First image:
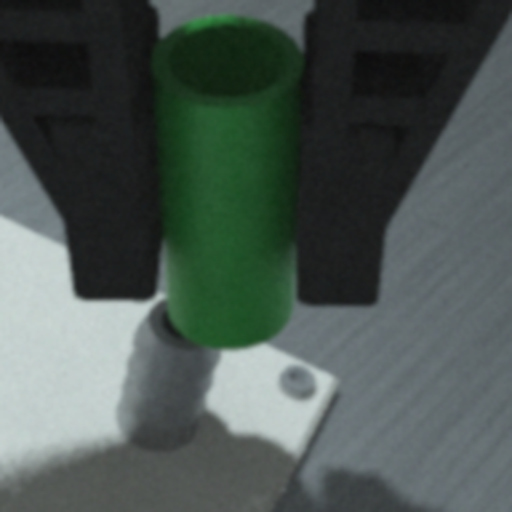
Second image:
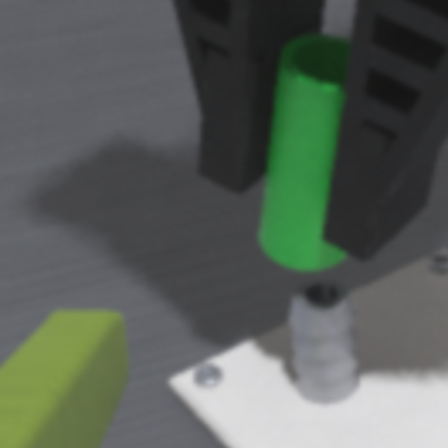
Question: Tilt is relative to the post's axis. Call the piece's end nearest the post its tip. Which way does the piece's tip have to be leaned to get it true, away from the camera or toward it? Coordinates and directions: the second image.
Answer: Toward

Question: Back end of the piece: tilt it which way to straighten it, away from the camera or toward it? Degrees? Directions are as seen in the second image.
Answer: Away from the camera, 7.0°

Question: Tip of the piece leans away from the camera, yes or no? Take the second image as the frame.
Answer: Yes

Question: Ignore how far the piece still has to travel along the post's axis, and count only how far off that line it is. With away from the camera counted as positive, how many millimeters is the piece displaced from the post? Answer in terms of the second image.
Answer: 5 mm

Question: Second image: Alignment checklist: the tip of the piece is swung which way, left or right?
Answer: left

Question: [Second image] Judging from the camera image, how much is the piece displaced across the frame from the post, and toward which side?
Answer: 2 mm toward the left
